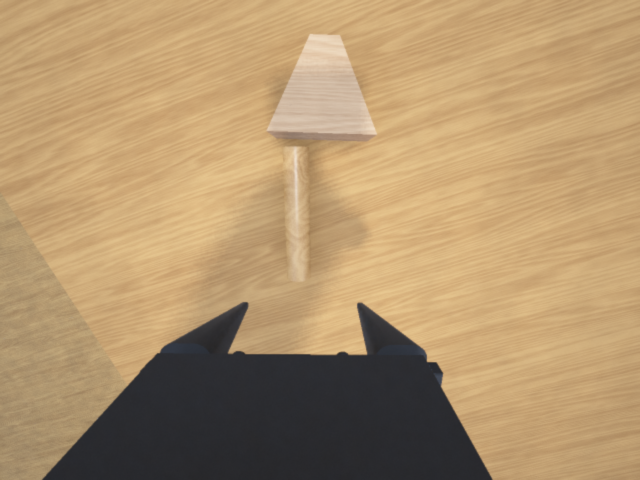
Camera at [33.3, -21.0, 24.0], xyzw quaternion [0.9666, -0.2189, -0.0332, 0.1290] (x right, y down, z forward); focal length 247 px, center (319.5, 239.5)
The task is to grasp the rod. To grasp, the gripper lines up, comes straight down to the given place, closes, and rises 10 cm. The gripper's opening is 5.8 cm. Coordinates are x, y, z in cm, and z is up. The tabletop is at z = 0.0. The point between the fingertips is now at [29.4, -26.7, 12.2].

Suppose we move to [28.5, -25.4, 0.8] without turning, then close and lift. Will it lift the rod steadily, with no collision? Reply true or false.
true
